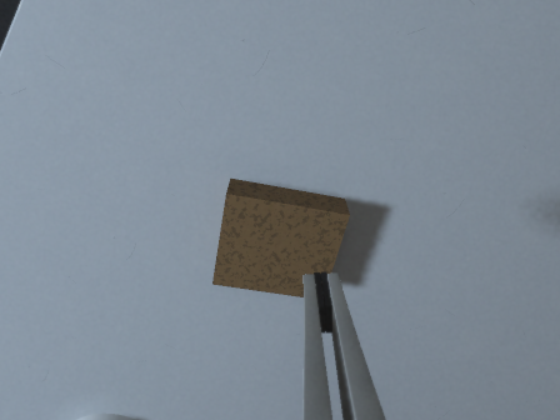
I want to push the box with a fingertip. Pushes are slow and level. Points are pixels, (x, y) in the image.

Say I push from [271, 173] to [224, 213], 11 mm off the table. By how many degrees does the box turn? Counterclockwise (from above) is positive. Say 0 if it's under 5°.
31
